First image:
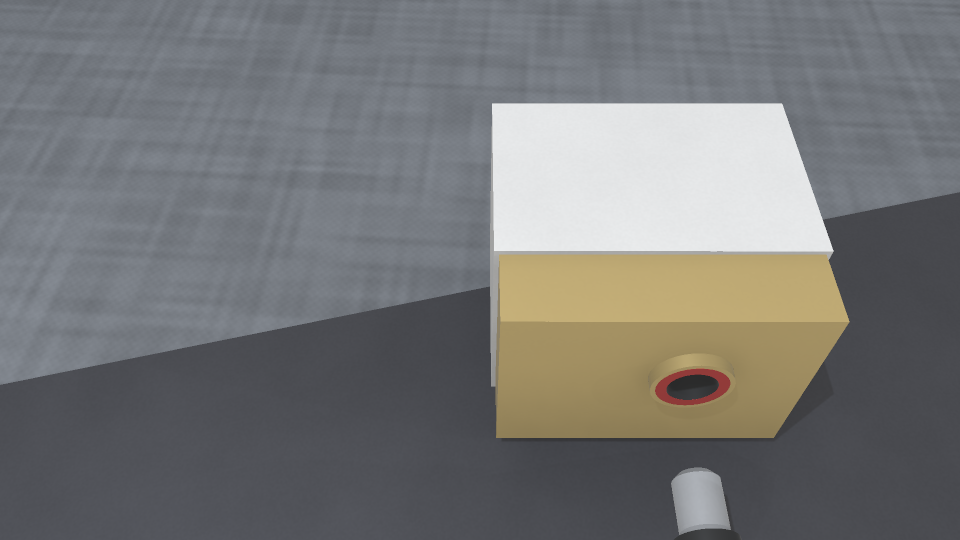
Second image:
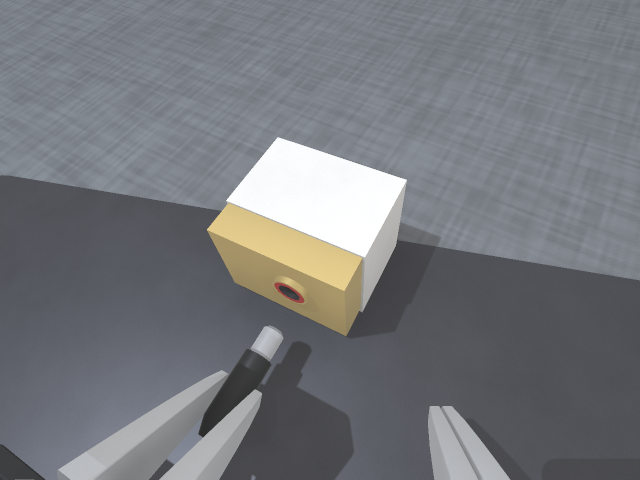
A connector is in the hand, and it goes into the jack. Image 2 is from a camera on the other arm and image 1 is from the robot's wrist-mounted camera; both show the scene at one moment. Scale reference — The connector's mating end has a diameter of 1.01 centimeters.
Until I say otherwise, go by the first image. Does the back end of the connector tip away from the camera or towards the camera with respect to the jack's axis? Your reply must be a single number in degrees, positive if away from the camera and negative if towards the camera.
-1
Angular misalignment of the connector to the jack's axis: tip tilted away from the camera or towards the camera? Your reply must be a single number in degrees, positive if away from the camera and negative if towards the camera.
1
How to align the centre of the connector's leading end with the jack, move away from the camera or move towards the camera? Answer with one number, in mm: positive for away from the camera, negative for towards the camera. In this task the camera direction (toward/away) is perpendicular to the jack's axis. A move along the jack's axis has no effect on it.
-10
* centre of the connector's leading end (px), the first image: (694, 474)
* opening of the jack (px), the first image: (692, 387)
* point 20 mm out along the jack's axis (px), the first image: (709, 477)
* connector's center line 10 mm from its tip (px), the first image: (702, 521)
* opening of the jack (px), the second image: (289, 292)
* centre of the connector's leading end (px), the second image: (275, 330)
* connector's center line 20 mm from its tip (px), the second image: (250, 369)
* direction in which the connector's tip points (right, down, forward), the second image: [0.47, -0.74, 0.48]
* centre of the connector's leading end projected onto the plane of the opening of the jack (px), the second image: (292, 302)
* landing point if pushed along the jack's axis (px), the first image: (683, 410)
